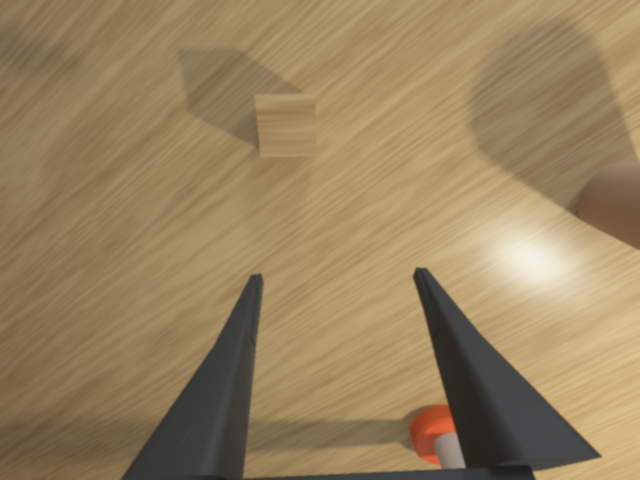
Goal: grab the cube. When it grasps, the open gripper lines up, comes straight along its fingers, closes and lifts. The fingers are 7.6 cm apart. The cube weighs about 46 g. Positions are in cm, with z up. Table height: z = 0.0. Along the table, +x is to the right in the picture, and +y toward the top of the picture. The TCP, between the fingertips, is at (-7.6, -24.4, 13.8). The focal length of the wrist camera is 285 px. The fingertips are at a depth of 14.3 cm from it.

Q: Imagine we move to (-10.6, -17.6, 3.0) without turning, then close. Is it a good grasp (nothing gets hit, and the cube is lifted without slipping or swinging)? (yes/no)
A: yes

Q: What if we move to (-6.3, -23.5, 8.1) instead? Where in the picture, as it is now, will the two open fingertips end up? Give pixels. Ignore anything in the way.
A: (295, 224) and (406, 220)

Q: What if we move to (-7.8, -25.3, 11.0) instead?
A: (267, 268) and (392, 263)

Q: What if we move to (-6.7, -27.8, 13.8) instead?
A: (284, 333) and (423, 327)

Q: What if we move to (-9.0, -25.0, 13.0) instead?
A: (241, 279) and (382, 274)
